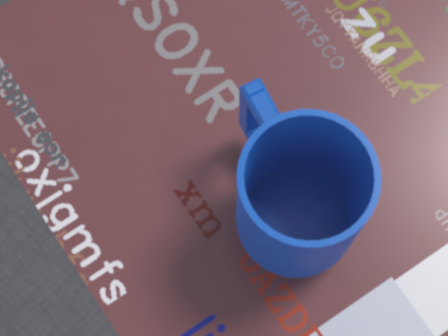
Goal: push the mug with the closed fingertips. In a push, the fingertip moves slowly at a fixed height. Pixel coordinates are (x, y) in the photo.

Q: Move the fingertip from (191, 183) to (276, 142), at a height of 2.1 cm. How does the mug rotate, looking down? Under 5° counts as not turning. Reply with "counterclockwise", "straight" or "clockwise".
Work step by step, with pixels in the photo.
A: In the photo, it goes mostly right.
The center of mass is at (295, 193). Projected to the push's height, it's at (293, 201).
The push's line passes above the center of mass.
Pushing right, above the center of mass, turns it clockwise.
Answer: clockwise
